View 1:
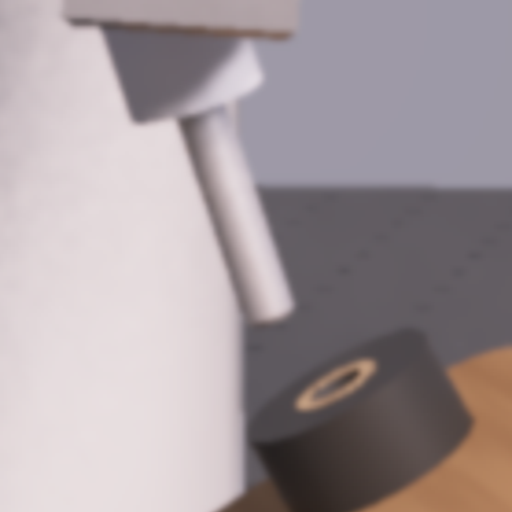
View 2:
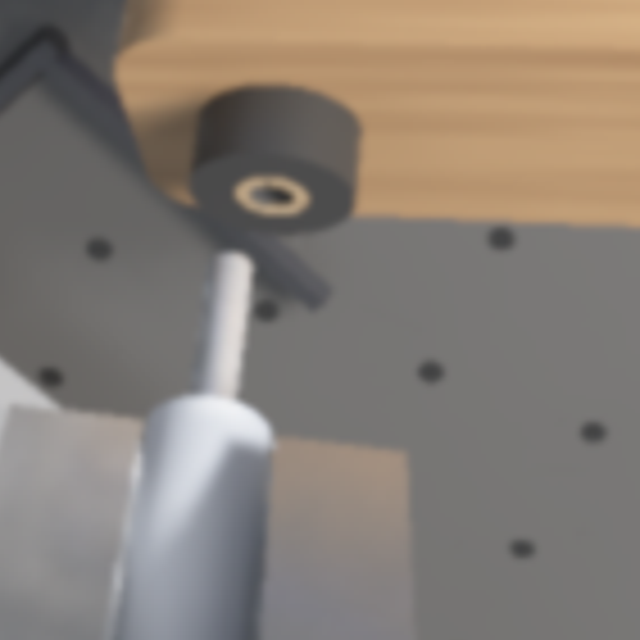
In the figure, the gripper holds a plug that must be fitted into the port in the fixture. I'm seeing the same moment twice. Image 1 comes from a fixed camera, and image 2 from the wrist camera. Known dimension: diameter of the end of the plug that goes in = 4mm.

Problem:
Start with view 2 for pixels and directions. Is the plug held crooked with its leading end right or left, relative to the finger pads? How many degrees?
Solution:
0°

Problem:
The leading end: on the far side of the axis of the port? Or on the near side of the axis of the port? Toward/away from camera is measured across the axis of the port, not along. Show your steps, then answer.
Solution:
View 2: leading end at (230, 261), port at (272, 196)
View 1: leading end at (270, 320), port at (335, 385)
Let g be the gap along the axis, d the offset away from view 2's camera, and s the offset to the right in view 2
s ≈ -3.1 mm
In view 2 it looks 6.4 mm out along the axis: 0.88 g + 0.47 d + 0.01 s = 6.4
In view 1 it looks -1.9 mm across the axis (right is positive): -1.0 d - 0.07 s = -1.9
Solving: g = 6.2 mm, d = 2.1 mm
=> Far side

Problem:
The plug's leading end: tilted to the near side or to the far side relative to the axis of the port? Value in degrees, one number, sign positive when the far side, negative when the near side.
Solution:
11

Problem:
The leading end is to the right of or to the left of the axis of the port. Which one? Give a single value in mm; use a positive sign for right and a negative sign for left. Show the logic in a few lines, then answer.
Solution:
Leading end at (230, 261), port at (272, 196)
Gap along the axis ≈ 6.1 mm
Pushed straight in, it lands at (237, 202)
Its miss has a component of 33.8 px left
Scale that way ≈ 10.74 px/mm
Offset = 33.8 / 10.74 = 3.1 mm
=> -3.1
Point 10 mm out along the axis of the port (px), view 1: (271, 272)
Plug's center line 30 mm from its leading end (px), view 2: (192, 560)
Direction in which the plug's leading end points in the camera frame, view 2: [0.08, -0.74, 0.67]
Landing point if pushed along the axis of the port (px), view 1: (309, 388)
